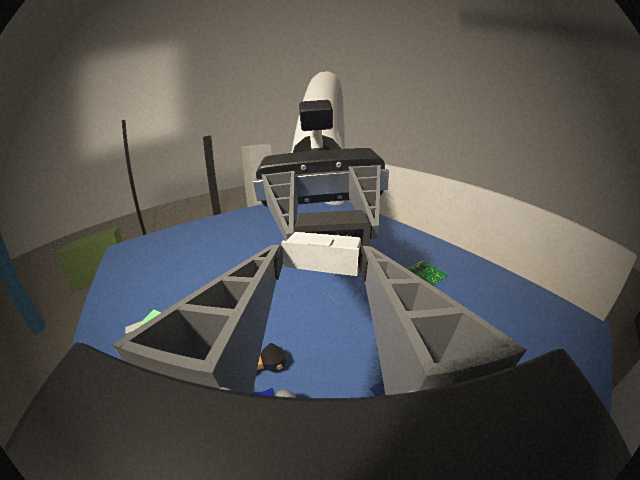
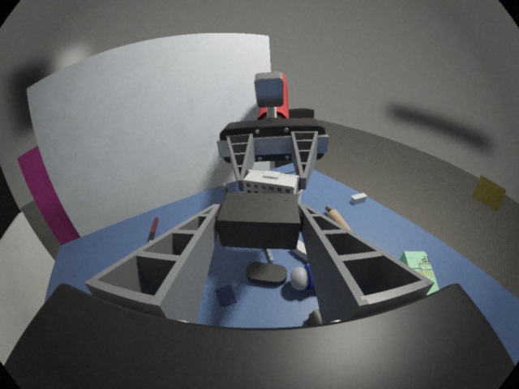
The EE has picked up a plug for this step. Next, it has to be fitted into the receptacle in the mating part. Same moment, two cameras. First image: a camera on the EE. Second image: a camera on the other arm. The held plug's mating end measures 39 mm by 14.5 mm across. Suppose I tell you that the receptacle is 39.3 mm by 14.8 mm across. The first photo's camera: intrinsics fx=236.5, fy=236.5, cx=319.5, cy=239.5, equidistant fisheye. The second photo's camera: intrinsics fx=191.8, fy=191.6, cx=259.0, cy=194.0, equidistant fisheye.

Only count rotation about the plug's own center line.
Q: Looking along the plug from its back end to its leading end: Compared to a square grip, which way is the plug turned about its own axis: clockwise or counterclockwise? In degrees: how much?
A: counterclockwise, 2°
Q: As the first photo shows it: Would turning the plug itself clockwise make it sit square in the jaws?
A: yes
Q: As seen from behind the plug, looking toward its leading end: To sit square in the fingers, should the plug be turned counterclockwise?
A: no
